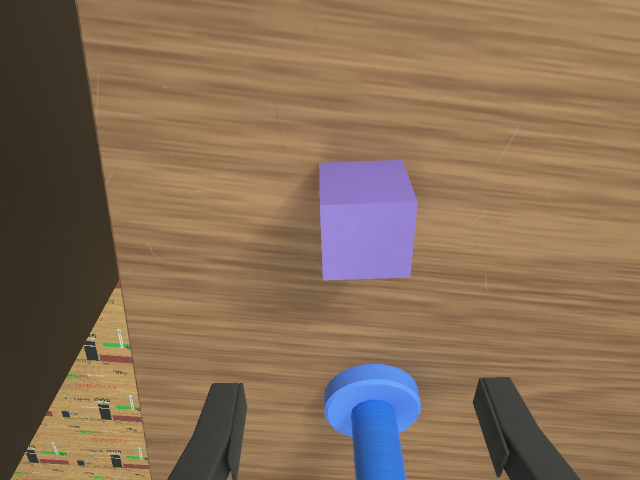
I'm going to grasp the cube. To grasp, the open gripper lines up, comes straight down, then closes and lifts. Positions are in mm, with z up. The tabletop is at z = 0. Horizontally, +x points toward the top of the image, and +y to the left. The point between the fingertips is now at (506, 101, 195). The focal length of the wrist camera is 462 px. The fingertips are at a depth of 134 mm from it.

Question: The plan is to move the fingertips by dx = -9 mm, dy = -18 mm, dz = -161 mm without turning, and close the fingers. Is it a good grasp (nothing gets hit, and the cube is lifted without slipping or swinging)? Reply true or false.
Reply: false
